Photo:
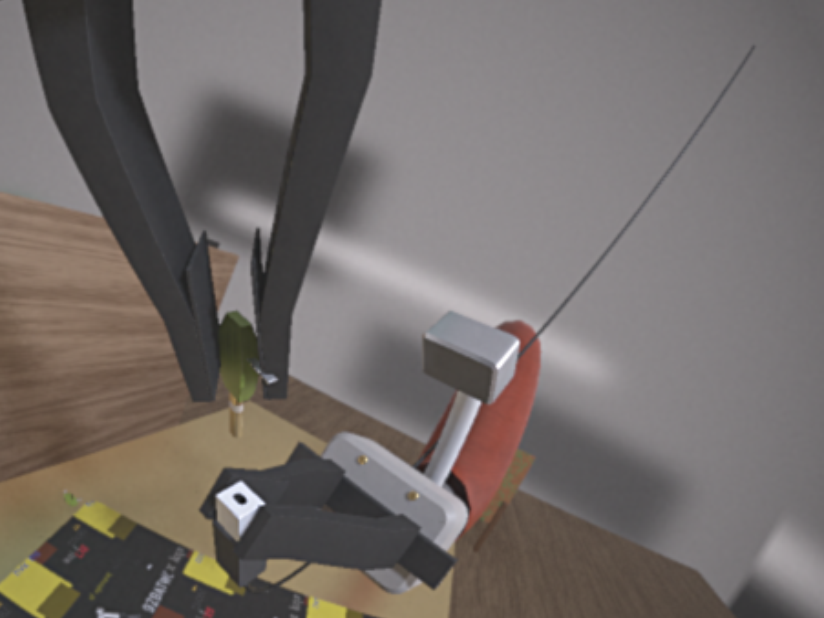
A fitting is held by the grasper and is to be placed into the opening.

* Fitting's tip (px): (235, 432)
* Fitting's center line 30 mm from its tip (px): (238, 335)
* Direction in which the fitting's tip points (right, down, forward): [-0.11, 0.87, 0.49]
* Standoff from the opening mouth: 2.95 cm
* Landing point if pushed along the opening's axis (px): (236, 500)
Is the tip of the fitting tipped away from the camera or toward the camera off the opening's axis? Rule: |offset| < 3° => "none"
none
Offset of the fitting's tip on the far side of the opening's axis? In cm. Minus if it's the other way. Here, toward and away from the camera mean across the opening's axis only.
-0.07
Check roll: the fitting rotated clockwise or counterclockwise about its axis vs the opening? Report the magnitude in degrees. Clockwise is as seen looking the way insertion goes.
Can't tell exactly from this view: somewhere between 24.0° clockwise and 14.0° counterclockwise. I'd look again from closer, or from another side.
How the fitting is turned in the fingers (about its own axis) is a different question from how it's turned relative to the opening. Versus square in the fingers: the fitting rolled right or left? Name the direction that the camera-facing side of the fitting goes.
Right
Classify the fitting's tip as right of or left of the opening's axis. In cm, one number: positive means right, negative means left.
-0.13
